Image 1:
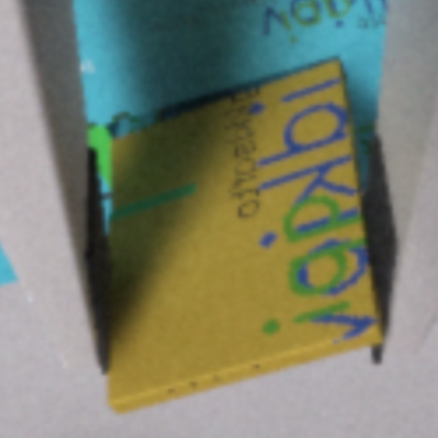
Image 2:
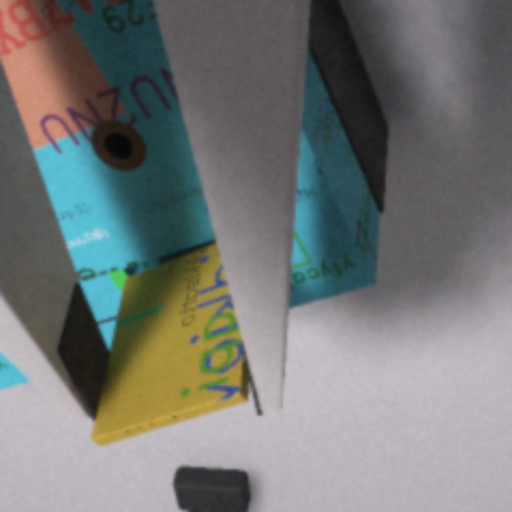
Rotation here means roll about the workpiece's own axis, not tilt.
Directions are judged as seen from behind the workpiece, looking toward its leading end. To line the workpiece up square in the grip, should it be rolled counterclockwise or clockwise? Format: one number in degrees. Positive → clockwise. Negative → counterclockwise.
22
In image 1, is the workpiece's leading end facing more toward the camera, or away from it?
Away
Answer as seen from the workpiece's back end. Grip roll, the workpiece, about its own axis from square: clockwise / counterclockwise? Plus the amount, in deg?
Counterclockwise, 22°
